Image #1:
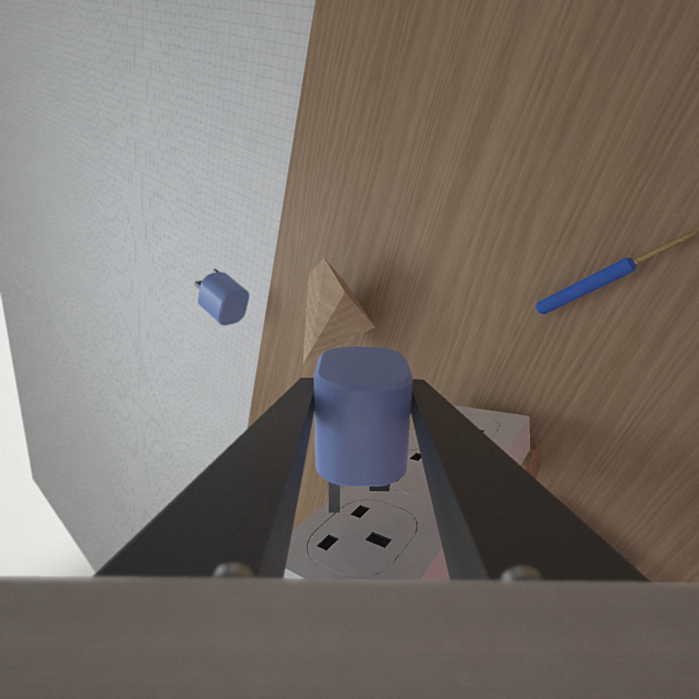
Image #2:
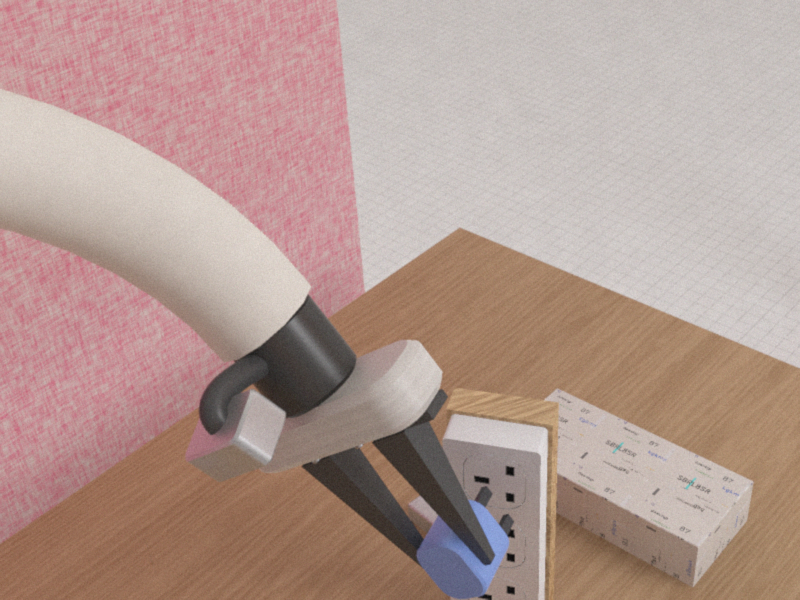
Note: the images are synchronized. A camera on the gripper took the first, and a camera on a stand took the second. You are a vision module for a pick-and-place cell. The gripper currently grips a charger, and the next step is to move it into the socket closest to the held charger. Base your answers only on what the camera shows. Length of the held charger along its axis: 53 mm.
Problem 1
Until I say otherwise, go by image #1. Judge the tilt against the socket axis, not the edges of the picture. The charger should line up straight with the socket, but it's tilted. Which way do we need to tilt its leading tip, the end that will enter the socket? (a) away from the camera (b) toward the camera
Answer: b

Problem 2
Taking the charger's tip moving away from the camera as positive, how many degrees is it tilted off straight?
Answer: 5°

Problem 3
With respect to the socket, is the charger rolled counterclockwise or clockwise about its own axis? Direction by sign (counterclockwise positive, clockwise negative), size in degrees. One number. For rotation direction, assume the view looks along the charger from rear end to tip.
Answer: 36

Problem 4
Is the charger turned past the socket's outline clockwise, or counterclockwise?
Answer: counterclockwise

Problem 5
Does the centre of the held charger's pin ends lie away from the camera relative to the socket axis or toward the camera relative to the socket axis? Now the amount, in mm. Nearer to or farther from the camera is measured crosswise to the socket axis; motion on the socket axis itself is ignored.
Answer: away, 0.4 mm

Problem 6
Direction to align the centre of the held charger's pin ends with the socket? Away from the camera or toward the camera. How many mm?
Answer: toward, 0.4 mm

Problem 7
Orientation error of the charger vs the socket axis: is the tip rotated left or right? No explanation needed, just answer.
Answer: left

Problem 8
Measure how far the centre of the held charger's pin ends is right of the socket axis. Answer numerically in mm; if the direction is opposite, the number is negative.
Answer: 1.0

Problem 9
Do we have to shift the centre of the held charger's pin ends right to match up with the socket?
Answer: no
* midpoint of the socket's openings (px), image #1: (363, 533)
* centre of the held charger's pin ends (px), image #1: (360, 488)
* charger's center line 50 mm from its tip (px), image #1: (362, 370)
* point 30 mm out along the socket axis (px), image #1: (355, 466)
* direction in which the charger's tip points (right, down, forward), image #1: [-0.02, 0.95, 0.30]
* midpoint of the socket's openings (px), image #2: (494, 481)
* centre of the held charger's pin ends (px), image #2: (486, 507)
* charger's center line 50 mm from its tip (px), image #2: (452, 569)
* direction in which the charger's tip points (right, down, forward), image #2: [0.42, -0.56, 0.71]
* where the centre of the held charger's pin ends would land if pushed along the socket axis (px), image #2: (493, 482)
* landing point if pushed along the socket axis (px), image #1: (365, 532)

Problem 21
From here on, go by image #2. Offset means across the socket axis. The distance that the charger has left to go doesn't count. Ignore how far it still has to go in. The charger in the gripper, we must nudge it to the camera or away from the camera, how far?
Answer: To the camera, 1.0 mm.

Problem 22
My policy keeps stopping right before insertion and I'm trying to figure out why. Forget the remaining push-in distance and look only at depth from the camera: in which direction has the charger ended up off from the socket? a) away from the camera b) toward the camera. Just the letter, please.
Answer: a
